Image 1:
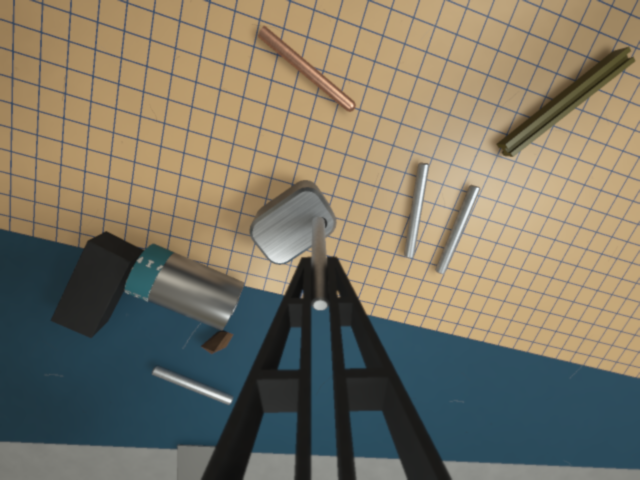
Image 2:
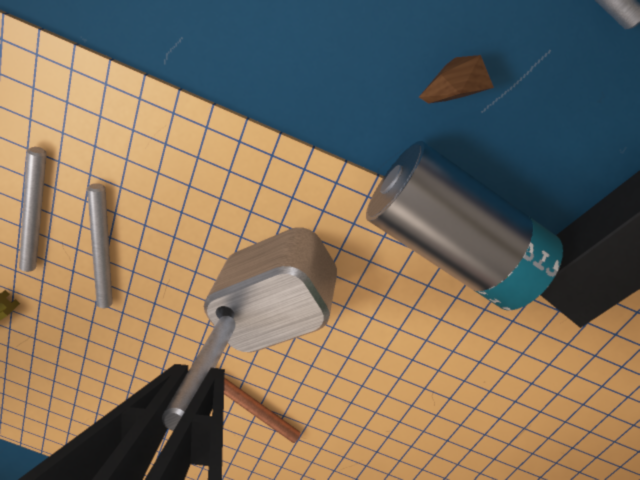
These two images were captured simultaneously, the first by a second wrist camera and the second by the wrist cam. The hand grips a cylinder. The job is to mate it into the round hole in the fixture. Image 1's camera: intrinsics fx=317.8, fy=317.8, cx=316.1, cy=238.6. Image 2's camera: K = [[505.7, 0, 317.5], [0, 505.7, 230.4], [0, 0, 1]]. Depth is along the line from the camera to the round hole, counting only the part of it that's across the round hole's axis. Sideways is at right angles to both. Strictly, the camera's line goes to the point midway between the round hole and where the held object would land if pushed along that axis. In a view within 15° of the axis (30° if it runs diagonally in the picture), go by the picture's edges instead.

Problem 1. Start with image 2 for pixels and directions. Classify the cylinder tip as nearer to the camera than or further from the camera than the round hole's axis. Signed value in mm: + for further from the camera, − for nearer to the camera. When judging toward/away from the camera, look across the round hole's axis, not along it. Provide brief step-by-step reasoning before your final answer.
Image 2: tip at [227, 323], round hole at [225, 313]
Image 1: tip at [318, 221], round hole at [320, 223]
Let g be the gap along the axis, d the offset away from image 2's camera, and s the offset to the right in image 2
s ≈ 2.3 mm
In image 2 it looks 3.0 mm out along the axis: 0.67 g + 0.74 d - 0.01 s = 3.0
In image 1 it looks -1.6 mm out along the axis: 0.27 g - 0.79 d - 0.55 s = -1.6
Solving: g = 2.9 mm, d = 1.4 mm
So: +1.4
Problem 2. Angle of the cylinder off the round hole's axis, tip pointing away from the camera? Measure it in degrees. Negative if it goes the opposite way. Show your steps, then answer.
If it were straight, the cylinder would be seen about 43° from end-on
It's seen about 27° from end-on
Its rear end leans 43 - 27 = 16° nearer to the camera, so its tip points further from the camera
So: +16
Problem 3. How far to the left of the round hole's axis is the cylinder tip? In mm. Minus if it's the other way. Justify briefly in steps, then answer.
Tip at [227, 323], round hole at [225, 313]
Gap along the axis ≈ 2.8 mm
Pushed straight in, it lands at [229, 318]
Its miss has a component of 5.9 px to the right
Scale that way ≈ 2.6 px/mm
Offset = 5.9 / 2.6 = 2.3 mm
So: -2.3
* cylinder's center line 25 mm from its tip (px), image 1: [318, 248]
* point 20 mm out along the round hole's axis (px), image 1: [323, 234]
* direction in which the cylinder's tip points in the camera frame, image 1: [-0.01, -0.56, 0.83]
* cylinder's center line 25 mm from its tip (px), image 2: [210, 354]
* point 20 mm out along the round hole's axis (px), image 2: [208, 349]
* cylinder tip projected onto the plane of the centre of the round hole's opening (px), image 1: [317, 220]
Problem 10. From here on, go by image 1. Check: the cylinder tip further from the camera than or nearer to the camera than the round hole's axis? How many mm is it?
nearer, 2.5 mm
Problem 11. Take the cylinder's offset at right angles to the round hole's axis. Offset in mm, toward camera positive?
2.5 mm
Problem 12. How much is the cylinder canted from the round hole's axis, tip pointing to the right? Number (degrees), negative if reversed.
+7
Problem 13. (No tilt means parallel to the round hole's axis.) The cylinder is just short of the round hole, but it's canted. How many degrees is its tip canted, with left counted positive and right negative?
-7°
